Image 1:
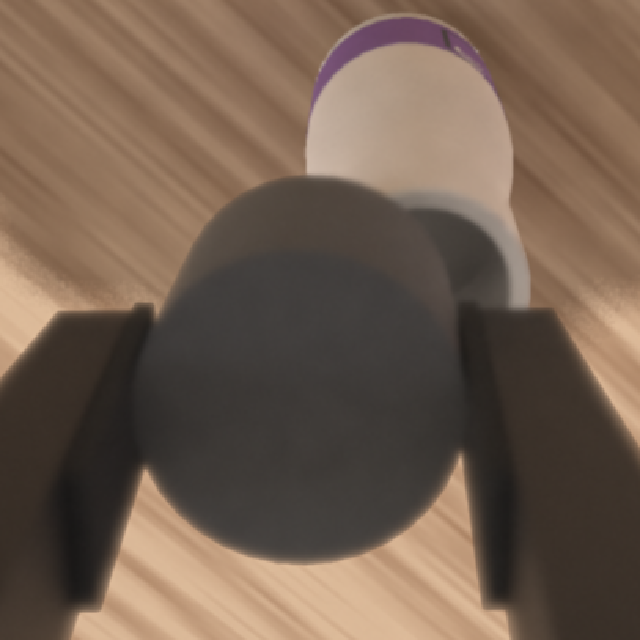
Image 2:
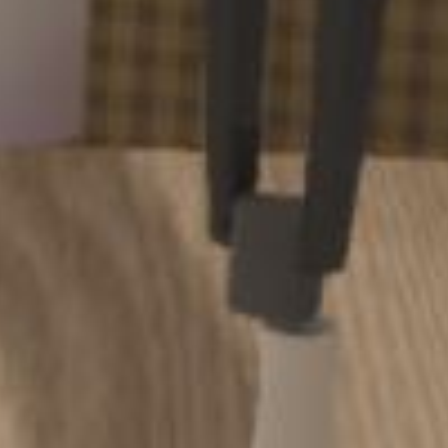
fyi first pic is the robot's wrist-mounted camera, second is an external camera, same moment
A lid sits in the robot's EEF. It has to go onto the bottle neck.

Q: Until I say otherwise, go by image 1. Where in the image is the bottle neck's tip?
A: (423, 292)
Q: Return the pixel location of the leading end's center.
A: (315, 308)
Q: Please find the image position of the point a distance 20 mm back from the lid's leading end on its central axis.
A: (301, 399)
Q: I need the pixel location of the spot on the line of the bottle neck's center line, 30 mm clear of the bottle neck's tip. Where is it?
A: (441, 464)
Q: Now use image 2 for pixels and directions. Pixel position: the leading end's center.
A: (272, 308)
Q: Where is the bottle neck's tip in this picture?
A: (302, 325)
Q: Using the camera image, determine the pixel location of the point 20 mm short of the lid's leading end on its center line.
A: (281, 215)
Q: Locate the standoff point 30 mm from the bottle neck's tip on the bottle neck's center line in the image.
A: (311, 187)
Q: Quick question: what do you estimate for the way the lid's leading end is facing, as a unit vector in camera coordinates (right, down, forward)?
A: [-0.10, 0.99, 0.12]
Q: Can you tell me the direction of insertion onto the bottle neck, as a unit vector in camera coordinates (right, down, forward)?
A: [-0.07, 0.98, 0.17]
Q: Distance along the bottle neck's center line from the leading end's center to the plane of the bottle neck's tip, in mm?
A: 1.9 mm
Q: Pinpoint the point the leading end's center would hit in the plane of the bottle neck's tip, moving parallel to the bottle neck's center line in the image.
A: (272, 316)
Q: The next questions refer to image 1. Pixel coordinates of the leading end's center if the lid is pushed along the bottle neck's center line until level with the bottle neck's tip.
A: (315, 300)
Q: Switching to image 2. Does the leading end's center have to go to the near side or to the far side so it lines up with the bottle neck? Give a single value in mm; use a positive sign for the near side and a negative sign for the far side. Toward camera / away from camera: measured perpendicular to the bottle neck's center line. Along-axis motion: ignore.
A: +5.0
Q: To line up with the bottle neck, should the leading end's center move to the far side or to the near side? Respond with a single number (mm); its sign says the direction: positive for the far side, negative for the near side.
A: -5.0
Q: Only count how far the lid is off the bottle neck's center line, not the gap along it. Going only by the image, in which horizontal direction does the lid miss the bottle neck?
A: Leftward
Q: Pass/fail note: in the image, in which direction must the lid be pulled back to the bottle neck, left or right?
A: Right
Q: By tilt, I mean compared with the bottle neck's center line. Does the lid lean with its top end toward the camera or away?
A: away
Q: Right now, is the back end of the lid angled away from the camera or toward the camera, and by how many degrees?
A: Away from the camera, 3 degrees
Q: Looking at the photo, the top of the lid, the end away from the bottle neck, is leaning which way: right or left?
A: right
